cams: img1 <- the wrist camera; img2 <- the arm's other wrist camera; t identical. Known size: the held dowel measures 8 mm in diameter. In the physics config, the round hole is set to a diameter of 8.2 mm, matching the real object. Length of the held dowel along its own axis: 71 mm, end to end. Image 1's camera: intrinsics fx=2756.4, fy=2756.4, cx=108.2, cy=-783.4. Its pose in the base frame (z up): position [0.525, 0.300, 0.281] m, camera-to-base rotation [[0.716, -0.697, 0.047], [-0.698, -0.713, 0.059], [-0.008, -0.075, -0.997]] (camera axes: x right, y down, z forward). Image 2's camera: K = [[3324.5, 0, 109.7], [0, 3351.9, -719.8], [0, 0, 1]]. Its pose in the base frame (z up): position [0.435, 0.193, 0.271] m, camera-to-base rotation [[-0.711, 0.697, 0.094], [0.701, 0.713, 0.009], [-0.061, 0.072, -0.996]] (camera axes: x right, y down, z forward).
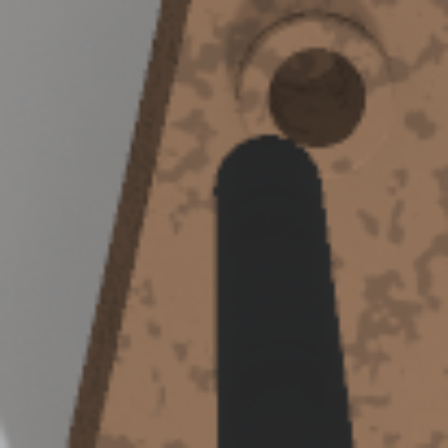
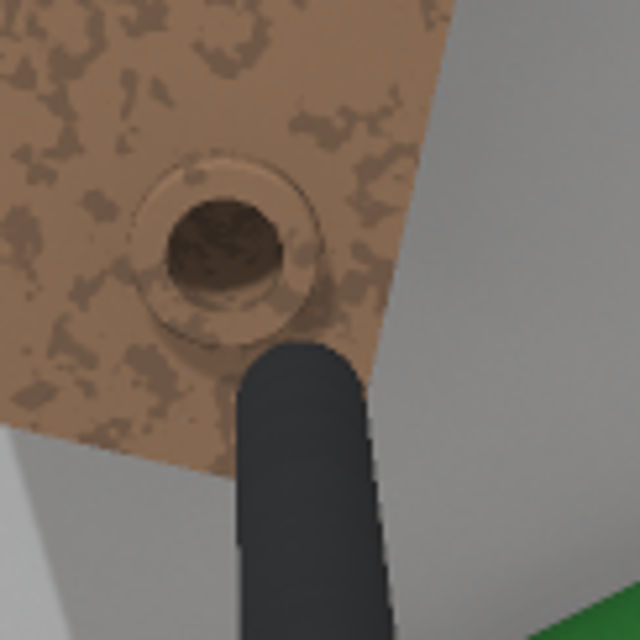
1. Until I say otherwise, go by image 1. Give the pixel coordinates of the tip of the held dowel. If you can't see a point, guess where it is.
[268, 185]

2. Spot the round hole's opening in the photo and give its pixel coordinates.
[317, 97]

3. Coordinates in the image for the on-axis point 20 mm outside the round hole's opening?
[334, 161]

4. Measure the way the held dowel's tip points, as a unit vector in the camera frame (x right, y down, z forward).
[0.03, 0.00, 1.00]

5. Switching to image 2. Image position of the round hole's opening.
[224, 256]

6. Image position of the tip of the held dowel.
[300, 402]

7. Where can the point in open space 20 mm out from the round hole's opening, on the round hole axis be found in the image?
[216, 371]

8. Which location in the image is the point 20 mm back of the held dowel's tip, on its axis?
[309, 522]

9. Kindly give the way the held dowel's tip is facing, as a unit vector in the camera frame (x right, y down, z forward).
[0.03, 0.00, 1.00]

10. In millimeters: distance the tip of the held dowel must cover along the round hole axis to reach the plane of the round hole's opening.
25 mm

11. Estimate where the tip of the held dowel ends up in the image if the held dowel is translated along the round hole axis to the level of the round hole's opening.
[302, 252]

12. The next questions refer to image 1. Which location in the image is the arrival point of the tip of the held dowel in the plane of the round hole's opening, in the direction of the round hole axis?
[252, 102]

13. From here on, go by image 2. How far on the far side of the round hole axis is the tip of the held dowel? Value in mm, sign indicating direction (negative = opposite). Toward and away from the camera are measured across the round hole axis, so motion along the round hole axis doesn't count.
-1

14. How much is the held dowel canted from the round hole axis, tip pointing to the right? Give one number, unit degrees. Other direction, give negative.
-1

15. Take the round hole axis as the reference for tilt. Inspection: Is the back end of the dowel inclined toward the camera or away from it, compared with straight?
The back end is inclined 4° toward the camera.

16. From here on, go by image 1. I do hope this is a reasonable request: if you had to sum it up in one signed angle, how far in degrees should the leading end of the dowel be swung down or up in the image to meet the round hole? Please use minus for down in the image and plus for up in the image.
-4°

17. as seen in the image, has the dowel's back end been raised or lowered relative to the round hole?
it's been lowered.
